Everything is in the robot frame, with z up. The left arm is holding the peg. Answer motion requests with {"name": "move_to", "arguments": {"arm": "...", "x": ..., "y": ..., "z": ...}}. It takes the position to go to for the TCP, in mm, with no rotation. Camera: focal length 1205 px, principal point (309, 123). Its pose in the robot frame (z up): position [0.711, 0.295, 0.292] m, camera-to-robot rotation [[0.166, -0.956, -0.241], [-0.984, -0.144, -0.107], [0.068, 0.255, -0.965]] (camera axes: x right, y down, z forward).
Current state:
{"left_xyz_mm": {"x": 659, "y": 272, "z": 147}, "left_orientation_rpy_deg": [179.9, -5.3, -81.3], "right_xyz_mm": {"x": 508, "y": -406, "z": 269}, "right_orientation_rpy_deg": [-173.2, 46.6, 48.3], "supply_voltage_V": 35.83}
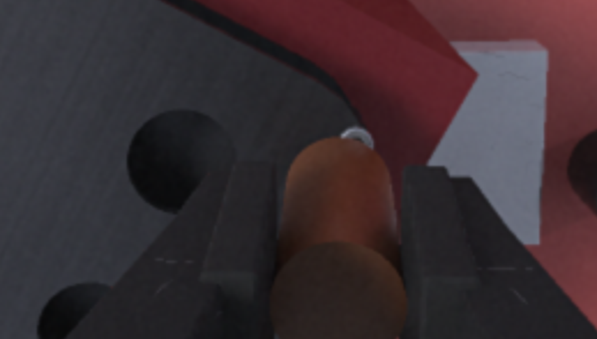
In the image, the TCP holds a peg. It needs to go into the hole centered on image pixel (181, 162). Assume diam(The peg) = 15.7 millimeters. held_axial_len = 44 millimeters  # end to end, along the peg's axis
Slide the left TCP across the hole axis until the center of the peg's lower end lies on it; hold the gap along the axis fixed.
{"name": "move_to", "arguments": {"arm": "left", "x": 659, "y": 296, "z": 147}}
